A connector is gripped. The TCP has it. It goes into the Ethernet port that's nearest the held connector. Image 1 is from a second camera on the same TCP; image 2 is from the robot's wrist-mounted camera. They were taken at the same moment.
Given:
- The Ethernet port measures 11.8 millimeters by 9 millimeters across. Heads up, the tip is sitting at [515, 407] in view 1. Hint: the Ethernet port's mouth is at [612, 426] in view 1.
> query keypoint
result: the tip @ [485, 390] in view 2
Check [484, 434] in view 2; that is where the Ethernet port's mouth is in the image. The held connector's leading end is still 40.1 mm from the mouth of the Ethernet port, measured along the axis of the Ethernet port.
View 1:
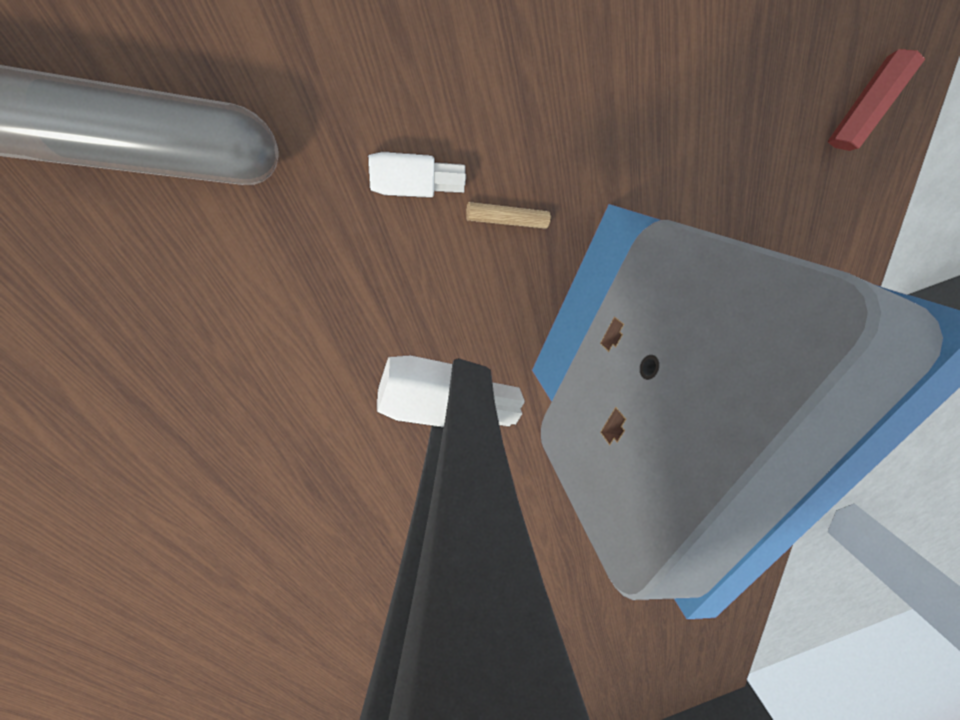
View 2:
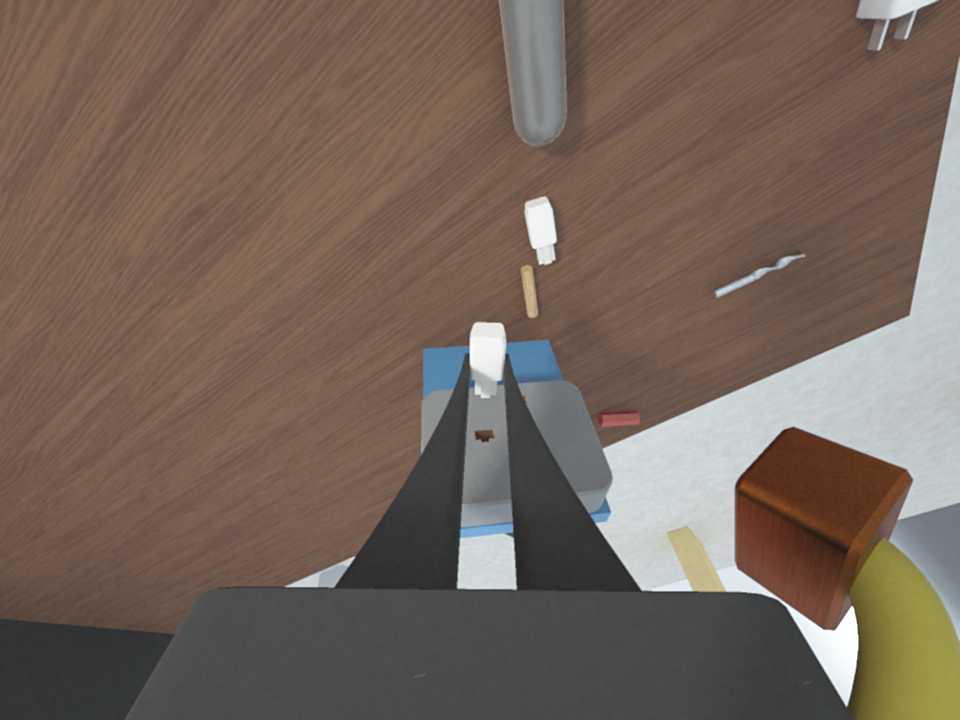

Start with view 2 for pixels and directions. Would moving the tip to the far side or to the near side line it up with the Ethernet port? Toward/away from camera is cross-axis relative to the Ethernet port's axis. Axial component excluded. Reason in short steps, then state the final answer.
View 2: tip at [485, 390], Ethernet port at [484, 434]
View 1: tip at [515, 407], Ethernet port at [612, 426]
Let g be the gap along the axis, d the offset away from view 2's camera, and s the offset to the right in view 2
s ≈ 0.3 mm
In view 2 it looks 24.0 mm out along the axis: 0.57 g + 0.82 d = 24.0
In view 1 it looks -1.1 mm across the axis (down is positive): -0.66 d - 0.75 s = -1.1
Solving: g = 40.2 mm, d = 1.3 mm
=> Near side
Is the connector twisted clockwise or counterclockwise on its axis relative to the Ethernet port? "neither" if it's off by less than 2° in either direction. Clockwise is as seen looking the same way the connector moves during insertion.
Clockwise
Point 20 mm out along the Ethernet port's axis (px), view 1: [566, 418]
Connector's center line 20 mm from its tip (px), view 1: [459, 397]
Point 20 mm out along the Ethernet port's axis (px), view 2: [484, 414]
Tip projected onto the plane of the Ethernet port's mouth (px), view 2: [484, 432]
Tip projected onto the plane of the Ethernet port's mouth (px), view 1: [611, 422]
